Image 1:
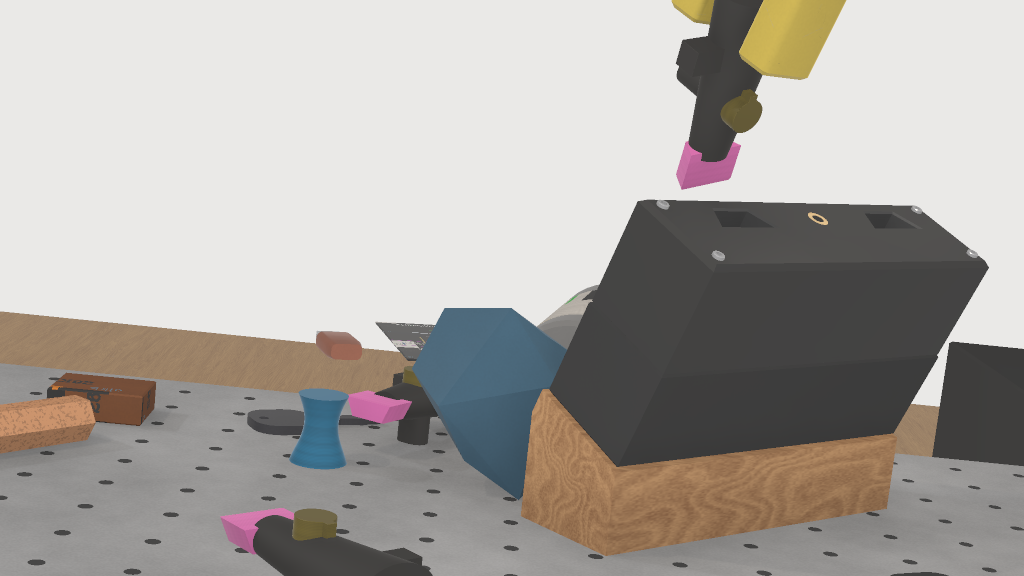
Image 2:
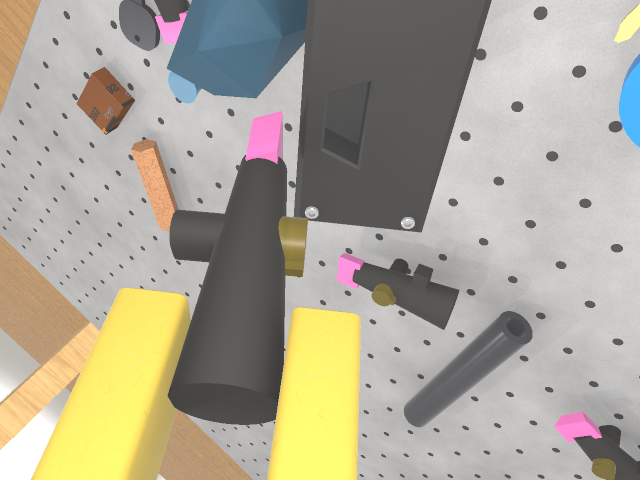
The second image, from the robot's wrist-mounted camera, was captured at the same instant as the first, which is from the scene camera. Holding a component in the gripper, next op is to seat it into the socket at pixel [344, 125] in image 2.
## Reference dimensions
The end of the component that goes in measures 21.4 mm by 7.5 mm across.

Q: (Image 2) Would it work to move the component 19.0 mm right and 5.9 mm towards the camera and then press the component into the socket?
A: No. Tilt the component's tail end 12° towards the camera, pivoting on its tip. Then make that move, and guide it straight in.
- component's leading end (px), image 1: (698, 178)
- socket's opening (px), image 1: (740, 217)
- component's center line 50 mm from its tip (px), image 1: (739, 47)
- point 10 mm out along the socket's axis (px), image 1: (753, 191)
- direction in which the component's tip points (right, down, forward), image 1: [-0.19, 0.79, 0.59]
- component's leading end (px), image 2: (268, 138)
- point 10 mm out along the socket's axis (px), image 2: (343, 147)
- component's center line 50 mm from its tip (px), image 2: (241, 312)
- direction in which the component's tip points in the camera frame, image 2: [0.06, -0.83, 0.55]
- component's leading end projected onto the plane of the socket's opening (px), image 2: (270, 132)
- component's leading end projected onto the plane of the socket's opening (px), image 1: (695, 185)
